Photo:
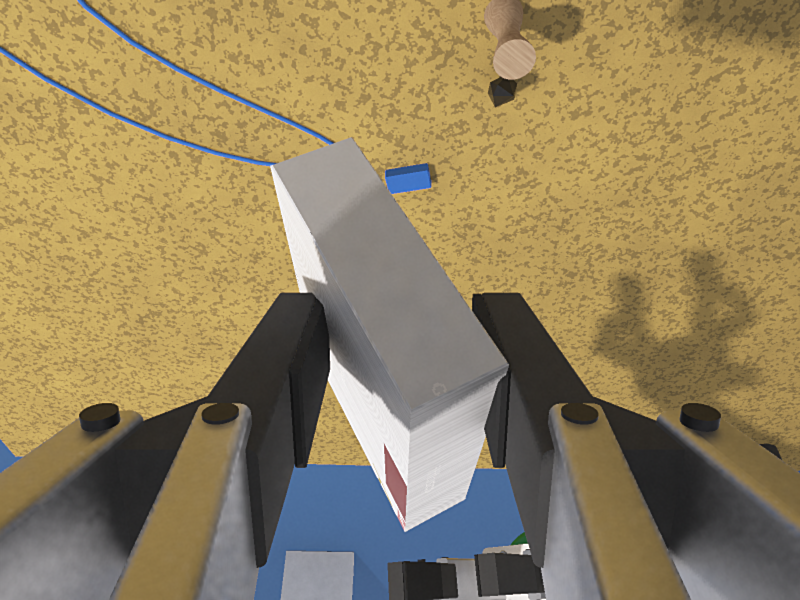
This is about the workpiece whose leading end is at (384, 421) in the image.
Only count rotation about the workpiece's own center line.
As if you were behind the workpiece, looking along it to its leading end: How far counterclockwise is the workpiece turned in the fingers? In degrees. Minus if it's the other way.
27.6
